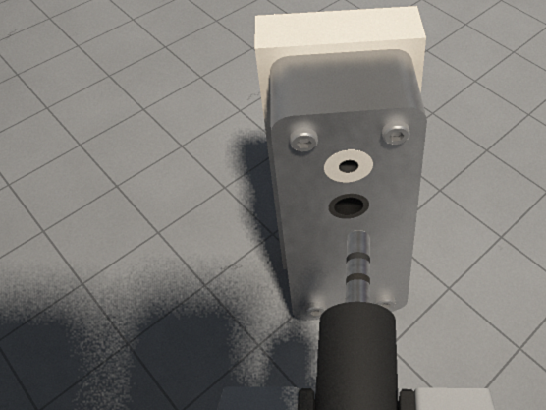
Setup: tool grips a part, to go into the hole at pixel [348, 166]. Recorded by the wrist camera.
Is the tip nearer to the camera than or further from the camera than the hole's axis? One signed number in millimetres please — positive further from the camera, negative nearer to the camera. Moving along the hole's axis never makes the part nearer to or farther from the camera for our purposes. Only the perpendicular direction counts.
-8.1

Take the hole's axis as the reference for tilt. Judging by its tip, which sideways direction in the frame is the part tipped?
Right

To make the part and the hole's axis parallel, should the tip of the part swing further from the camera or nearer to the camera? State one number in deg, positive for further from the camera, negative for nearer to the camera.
-1
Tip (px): (358, 234)
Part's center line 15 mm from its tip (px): (357, 328)
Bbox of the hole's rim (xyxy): [338, 159, 358, 172]
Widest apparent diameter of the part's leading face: 16 px
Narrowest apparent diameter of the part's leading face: 9 px
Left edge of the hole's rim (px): (338, 167)
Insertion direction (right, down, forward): [-0.11, -0.67, 0.73]
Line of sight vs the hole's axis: 50 degrees
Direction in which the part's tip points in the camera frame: [0.00, -0.67, 0.74]
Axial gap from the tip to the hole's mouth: 20.2 mm
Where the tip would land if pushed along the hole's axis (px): (346, 136)
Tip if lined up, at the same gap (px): (360, 263)
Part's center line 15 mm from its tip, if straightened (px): (370, 327)
